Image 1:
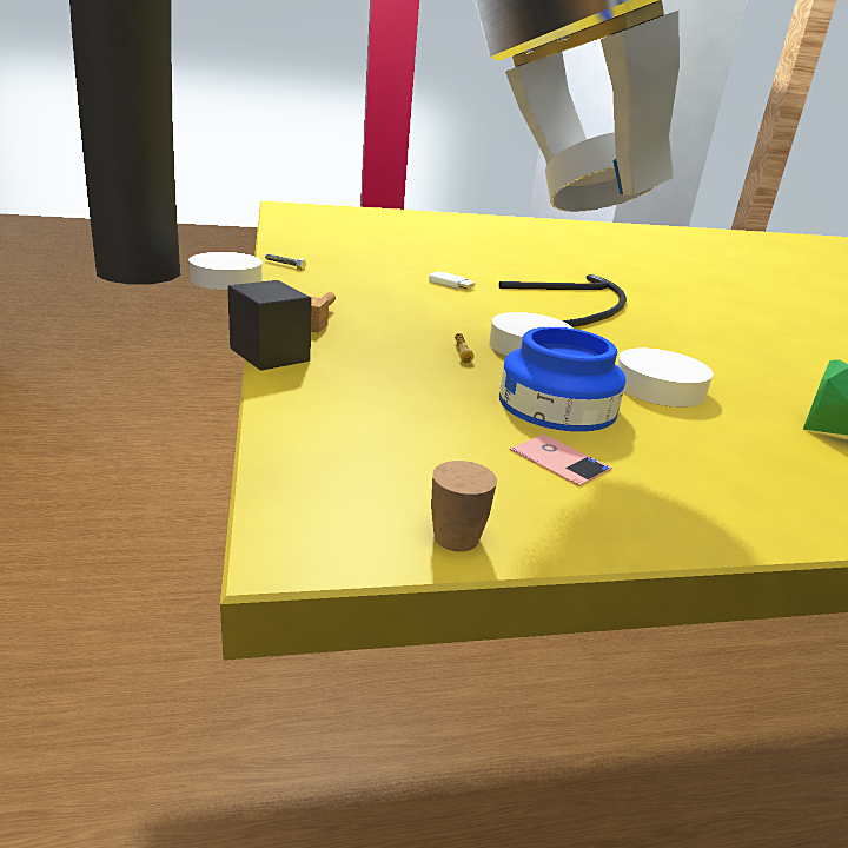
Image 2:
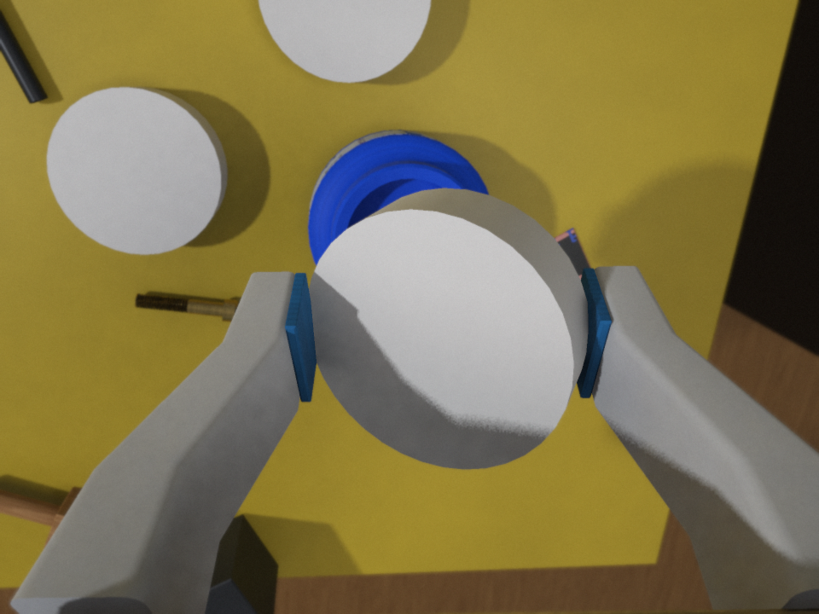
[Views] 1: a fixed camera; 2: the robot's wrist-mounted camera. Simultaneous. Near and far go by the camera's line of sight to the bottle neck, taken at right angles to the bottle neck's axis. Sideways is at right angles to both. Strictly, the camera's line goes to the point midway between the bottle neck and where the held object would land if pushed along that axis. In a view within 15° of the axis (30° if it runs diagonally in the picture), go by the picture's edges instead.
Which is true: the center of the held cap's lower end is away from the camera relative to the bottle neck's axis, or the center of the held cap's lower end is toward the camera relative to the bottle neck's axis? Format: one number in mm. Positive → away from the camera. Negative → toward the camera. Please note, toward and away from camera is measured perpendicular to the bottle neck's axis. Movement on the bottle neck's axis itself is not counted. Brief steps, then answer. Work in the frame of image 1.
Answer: Image 1: leading end at (606, 189), bottle neck at (570, 341)
Image 2: leading end at (457, 316), bottle neck at (408, 242)
Let g be the gap along the axis, d the offset away from image 1's camera, and s the offset to the right in image 1
s ≈ 3.3 mm
In image 1 it looks 79.7 mm out along the axis: 0.95 g + 0.31 d = 79.7
In image 2 it looks 19.7 mm out along the axis: 0.27 g - 0.81 d - 0.52 s = 19.7
Solving: g = 83.4 mm, d = 1.4 mm
Answer: +1.4
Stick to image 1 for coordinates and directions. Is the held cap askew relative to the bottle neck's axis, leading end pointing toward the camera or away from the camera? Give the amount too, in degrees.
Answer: 26° toward
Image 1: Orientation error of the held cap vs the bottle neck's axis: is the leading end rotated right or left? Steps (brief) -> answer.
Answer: Leading end at (606, 189)
10 mm back along its center line: (603, 171)
If it were straight, that would be at (610, 169)
The difference has a component of 6.9 px left
At about 1.98 px/mm, that's 6.9 / 1.98 = 3.5 mm
Its tail end leans asin(3.5 / 10) = 20° that way, so its leading end points right
Answer: right
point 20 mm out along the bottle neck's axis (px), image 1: (576, 307)
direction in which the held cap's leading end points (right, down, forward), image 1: [0.15, 0.99, -0.05]
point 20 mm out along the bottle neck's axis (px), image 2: (417, 257)
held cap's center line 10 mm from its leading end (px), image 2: (440, 335)
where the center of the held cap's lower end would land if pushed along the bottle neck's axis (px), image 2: (409, 231)
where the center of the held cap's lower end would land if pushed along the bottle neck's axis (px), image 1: (576, 341)
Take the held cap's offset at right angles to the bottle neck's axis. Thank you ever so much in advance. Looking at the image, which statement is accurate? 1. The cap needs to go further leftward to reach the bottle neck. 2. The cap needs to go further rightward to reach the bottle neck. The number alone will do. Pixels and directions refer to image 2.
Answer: 1
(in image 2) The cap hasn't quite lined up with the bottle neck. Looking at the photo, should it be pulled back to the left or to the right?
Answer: It should be pulled back to the left.
